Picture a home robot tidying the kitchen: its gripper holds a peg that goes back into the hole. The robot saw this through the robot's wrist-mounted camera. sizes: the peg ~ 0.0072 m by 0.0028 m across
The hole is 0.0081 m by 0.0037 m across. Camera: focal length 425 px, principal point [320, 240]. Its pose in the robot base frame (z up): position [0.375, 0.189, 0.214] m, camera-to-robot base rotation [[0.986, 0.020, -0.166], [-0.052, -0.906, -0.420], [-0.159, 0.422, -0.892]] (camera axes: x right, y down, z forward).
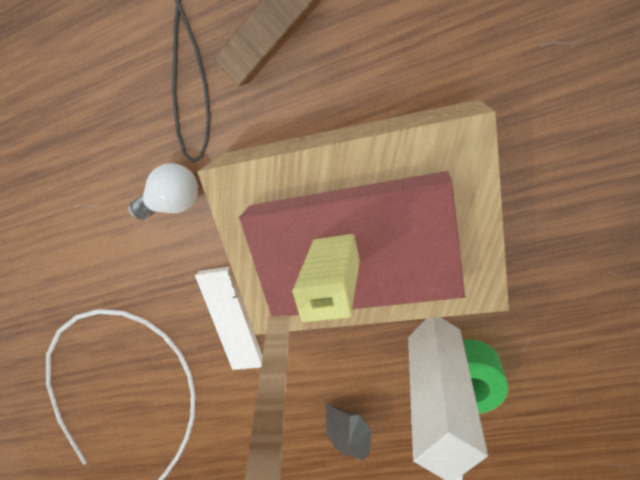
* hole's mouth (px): [321, 303]
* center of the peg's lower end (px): [279, 319]
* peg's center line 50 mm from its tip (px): [267, 439]
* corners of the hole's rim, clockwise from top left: [309, 300], [331, 297], [334, 306], [311, 309]
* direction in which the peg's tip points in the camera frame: [-0.03, -0.38, 0.92]
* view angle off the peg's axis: 33.1°
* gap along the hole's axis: 6.1 mm
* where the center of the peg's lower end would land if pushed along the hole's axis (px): [283, 309]
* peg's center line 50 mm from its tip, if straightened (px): [226, 445]
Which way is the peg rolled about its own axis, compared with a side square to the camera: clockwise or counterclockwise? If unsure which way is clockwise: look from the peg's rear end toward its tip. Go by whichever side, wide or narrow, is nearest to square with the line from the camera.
counterclockwise
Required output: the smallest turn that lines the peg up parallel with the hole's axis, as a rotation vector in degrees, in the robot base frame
[2, -11, 0]
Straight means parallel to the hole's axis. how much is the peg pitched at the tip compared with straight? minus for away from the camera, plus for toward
-6.1°
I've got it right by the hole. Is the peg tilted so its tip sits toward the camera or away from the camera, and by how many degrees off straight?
Tip away from the camera, 6.1°
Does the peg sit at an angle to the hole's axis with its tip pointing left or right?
left
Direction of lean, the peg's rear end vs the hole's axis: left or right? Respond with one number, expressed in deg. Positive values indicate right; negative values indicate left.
9.7
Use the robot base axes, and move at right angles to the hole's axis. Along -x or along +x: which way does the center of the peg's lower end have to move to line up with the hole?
+x
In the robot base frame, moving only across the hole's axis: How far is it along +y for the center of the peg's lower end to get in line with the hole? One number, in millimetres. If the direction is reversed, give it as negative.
3.1
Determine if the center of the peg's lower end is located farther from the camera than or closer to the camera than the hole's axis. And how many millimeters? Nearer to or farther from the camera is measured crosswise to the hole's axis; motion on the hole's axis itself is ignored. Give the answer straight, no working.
farther, 7.7 mm
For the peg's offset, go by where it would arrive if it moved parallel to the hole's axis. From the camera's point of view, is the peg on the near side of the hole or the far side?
The far side.
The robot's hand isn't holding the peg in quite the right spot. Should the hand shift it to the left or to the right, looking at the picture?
It should shift it to the right.
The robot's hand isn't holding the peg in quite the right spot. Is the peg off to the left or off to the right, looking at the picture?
It's off to the left.
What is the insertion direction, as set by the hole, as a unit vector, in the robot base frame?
[0.00, 0.00, -1.00]
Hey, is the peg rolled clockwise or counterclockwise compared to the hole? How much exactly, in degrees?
clockwise, 13.4°
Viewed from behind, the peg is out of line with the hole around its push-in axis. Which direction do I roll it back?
Counterclockwise
